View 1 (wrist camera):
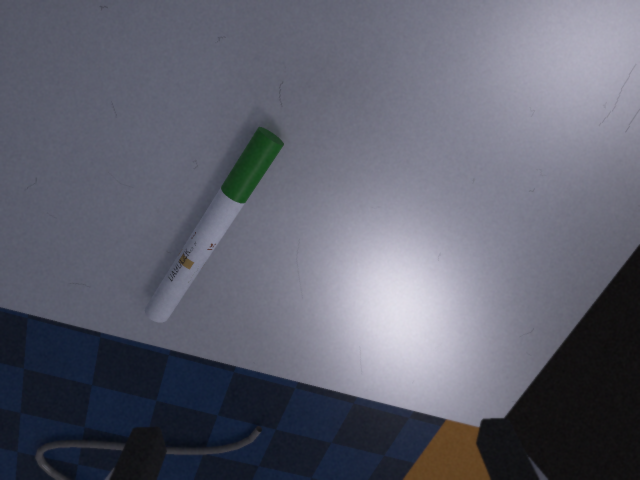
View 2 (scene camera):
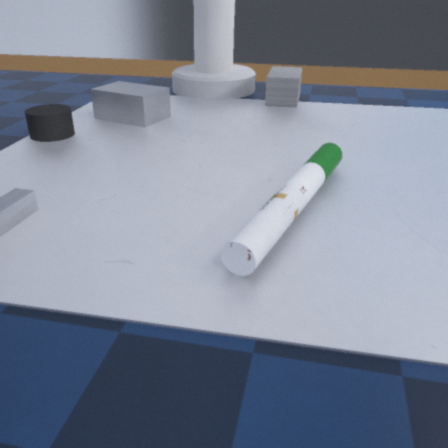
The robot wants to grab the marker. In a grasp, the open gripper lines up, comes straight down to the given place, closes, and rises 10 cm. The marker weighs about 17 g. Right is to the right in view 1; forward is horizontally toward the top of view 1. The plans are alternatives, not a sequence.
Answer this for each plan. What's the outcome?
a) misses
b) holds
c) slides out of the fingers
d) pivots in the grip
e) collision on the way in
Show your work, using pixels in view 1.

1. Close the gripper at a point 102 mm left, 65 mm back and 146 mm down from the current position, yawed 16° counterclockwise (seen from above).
Open fingertips: [107, 329] and [225, 297]
Their height above the table: 4 mm
Way in: clear.
The fingers overlap it by 12 mm from their tips.
They meet a corner or a slope.
That's too steep for friction to hold.
Answer: c

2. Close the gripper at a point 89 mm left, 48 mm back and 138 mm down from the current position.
Open fingertips: [107, 300] and [245, 297]
Their height above the table: 12 mm
Way in: clear.
The fingers overlap it by 4 mm from their tips.
They meet a corner or a slope.
That's too steep for friction to hold.
Answer: c

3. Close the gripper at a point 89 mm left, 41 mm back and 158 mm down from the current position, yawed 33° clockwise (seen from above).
Open fingertips: [121, 242] and [242, 301]
Their height above the table: -9 mm
Way in: a finger hits the table at [107, 237].
Answer: e
